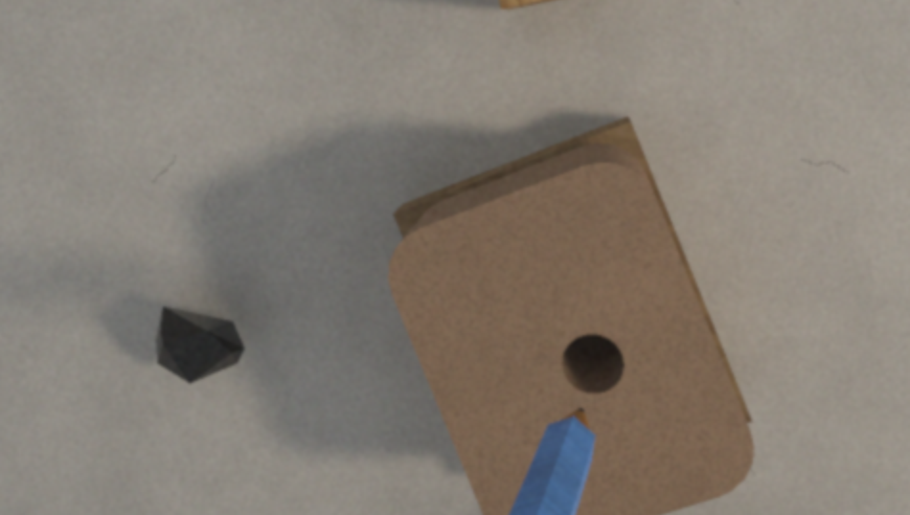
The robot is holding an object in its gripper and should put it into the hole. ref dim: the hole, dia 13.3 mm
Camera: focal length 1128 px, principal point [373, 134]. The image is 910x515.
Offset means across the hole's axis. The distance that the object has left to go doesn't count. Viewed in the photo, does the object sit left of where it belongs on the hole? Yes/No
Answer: Yes
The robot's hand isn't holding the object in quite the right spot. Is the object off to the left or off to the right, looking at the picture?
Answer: It's off to the left.
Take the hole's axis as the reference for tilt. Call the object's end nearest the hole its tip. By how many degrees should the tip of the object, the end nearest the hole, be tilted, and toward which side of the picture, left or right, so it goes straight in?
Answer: 7° to the left
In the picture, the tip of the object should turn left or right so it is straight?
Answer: left
